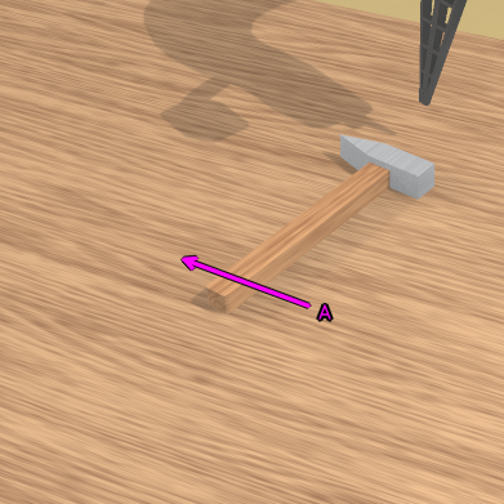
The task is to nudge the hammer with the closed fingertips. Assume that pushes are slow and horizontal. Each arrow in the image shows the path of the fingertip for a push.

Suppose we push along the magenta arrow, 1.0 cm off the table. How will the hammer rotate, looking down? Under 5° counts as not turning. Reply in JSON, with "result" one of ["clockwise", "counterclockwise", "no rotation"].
{"result": "clockwise"}
